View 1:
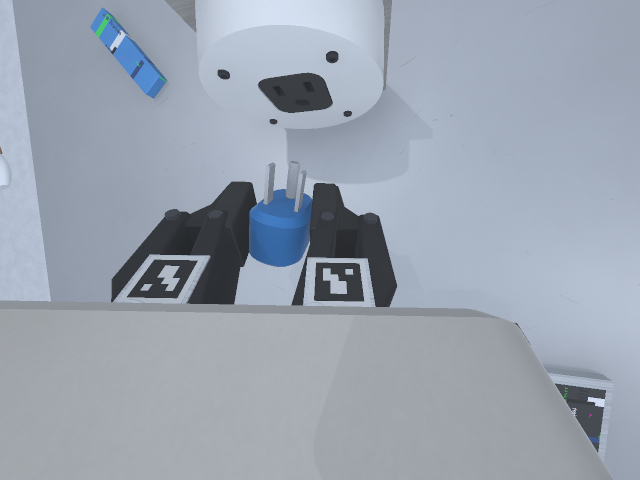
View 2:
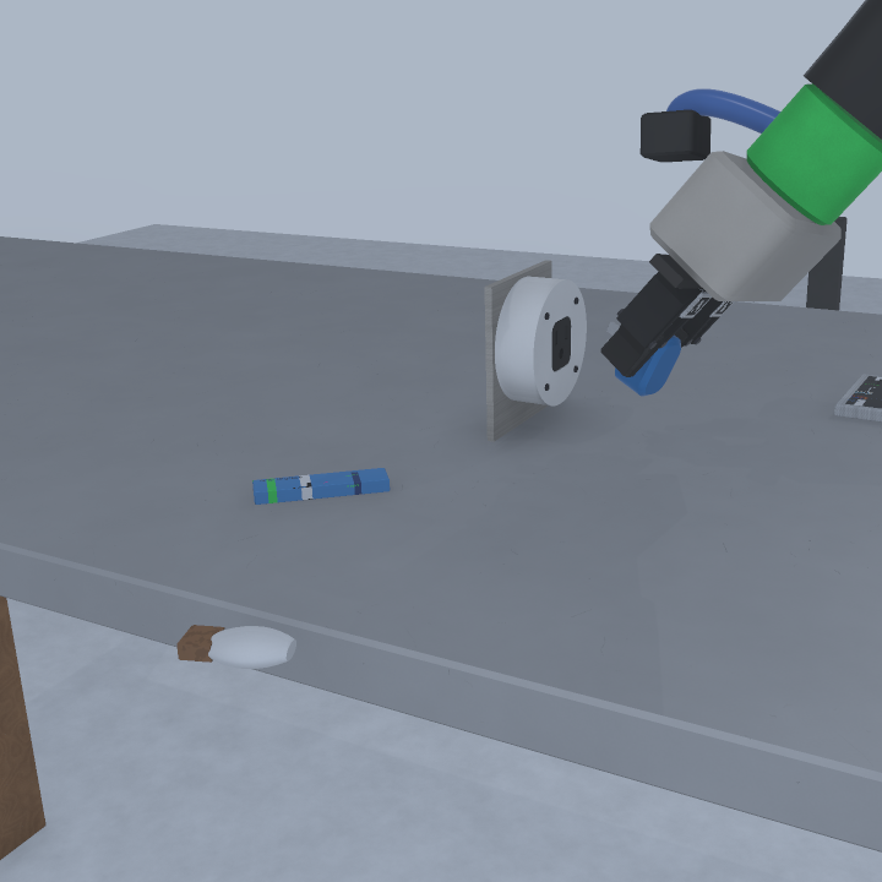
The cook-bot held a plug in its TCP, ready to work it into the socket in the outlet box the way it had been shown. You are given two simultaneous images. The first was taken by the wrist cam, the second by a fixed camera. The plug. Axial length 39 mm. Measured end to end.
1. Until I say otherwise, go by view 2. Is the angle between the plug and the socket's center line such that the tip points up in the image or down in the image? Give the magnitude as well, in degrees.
26° up
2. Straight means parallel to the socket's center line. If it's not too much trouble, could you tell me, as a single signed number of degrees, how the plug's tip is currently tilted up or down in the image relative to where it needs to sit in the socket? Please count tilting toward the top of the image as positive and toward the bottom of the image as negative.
+26°
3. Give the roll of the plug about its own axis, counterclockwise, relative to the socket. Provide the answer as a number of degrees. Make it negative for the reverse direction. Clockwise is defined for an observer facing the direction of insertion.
-5
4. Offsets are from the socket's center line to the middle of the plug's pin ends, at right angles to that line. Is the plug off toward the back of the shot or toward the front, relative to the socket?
Toward the front
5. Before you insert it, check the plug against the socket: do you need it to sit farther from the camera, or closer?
Farther
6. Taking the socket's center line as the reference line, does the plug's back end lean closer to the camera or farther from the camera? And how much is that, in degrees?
10° closer
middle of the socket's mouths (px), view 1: (298, 96)
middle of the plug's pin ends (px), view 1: (290, 165)
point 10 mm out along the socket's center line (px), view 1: (298, 120)
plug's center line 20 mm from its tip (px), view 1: (285, 210)
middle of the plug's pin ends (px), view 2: (612, 332)
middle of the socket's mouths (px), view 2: (561, 343)
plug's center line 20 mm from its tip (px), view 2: (637, 351)
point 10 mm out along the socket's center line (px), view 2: (577, 345)
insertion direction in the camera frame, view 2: [-0.86, -0.15, 0.48]
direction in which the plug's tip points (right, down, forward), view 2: [-0.64, -0.57, 0.52]
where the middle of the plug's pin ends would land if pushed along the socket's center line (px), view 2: (561, 327)
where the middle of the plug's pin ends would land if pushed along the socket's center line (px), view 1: (289, 83)
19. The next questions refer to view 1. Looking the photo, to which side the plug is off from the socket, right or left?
Left
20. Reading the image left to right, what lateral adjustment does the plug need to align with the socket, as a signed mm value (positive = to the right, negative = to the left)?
+3.5 mm
